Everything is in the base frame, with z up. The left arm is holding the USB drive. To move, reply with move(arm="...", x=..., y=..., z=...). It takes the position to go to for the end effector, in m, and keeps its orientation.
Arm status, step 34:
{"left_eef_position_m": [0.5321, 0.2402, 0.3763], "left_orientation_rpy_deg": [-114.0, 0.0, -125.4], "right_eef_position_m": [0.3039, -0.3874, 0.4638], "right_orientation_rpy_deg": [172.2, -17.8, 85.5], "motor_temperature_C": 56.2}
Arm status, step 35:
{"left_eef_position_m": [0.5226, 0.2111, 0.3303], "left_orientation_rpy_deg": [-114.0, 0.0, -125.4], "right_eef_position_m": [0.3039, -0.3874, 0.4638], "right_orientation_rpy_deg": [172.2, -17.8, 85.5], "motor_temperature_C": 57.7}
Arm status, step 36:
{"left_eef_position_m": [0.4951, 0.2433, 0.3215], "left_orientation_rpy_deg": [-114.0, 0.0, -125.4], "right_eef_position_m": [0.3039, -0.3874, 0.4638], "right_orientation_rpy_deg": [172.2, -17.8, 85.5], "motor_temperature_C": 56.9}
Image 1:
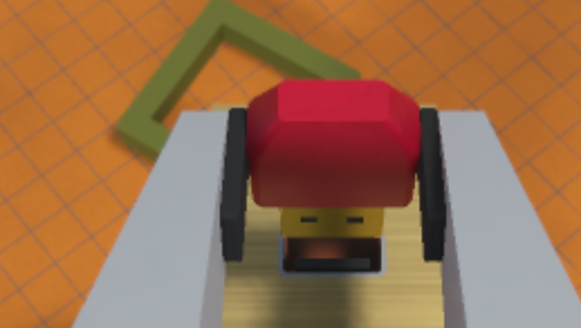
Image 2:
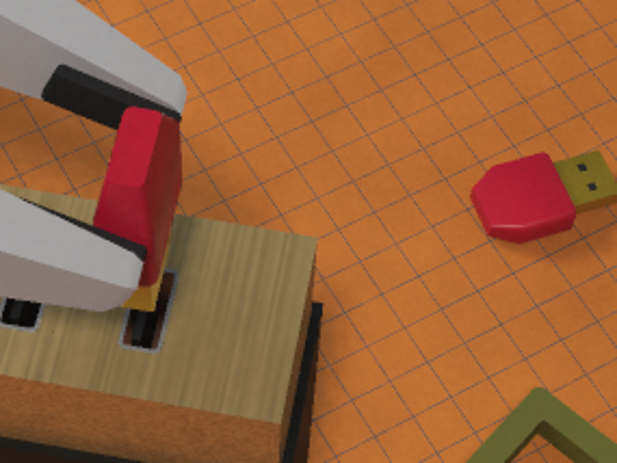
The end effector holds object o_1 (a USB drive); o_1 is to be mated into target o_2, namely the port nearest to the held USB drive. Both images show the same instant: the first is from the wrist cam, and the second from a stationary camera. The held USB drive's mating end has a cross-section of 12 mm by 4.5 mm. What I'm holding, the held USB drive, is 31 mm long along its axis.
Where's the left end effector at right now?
[0.4951, 0.2433, 0.3215]

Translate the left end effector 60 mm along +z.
move(arm="left", x=0.4951, y=0.2433, z=0.3815)
